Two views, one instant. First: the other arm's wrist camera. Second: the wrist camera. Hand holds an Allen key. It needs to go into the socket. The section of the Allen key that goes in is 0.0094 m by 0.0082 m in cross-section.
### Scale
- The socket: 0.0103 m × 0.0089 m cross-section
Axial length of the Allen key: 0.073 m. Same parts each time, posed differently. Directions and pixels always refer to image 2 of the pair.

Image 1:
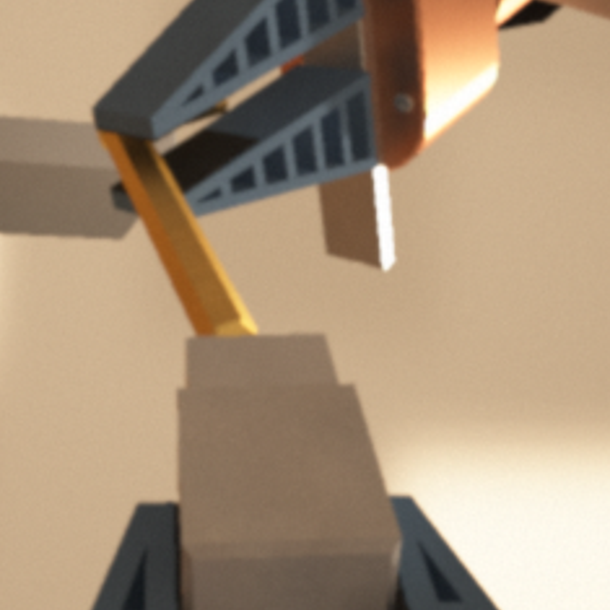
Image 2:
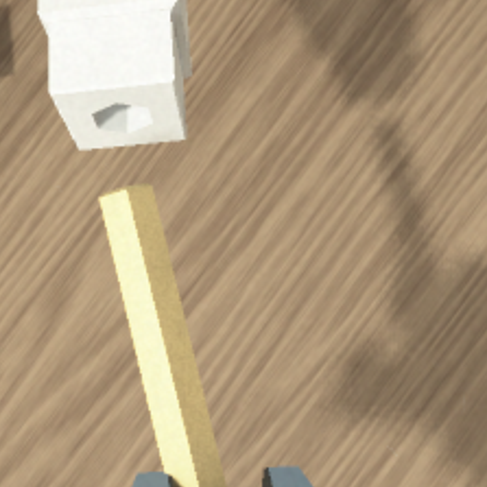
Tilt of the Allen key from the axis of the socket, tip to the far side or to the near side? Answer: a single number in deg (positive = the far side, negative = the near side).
-16
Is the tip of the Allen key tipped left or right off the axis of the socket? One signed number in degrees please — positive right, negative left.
-12
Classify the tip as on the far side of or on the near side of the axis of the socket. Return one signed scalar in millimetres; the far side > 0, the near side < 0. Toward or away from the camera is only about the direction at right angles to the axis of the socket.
2
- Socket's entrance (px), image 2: (122, 118)
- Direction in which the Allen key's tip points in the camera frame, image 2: [-0.24, -0.96, 0.13]

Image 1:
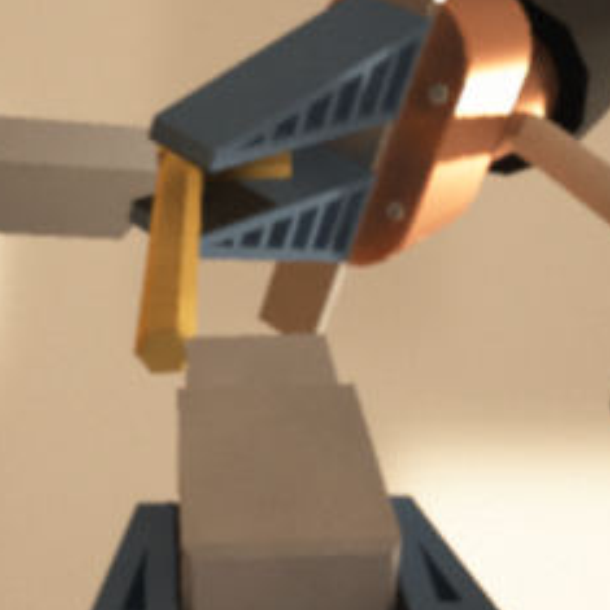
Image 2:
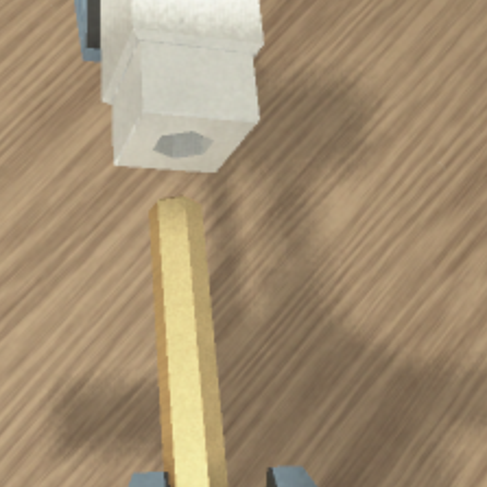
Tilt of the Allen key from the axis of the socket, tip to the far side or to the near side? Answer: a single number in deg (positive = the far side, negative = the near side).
3
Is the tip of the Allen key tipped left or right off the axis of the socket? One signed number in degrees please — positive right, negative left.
-1
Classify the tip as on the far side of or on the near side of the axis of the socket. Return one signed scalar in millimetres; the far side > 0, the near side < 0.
13
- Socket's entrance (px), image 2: (182, 145)
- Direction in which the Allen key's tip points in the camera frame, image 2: [-0.05, -0.89, 0.46]
